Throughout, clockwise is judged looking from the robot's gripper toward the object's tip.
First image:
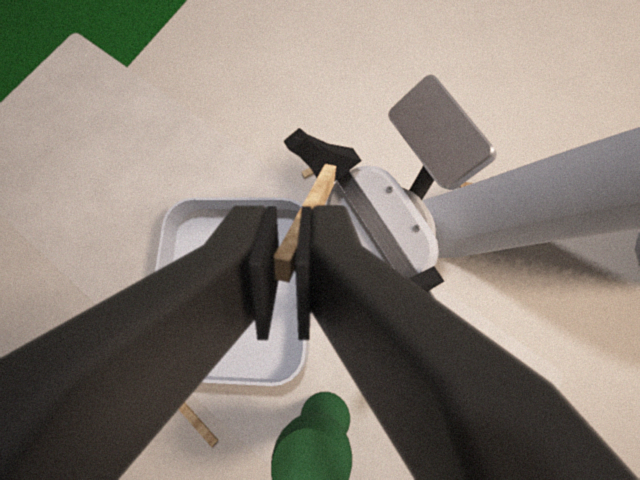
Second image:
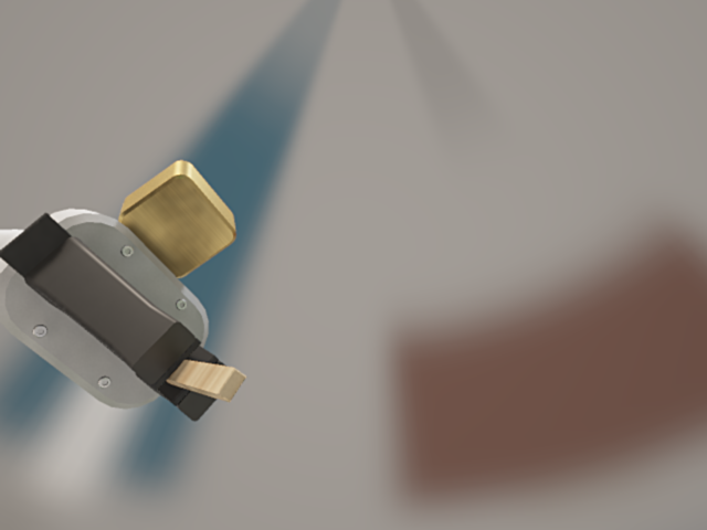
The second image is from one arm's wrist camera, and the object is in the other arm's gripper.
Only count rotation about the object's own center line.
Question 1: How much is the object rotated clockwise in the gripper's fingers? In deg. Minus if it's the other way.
5
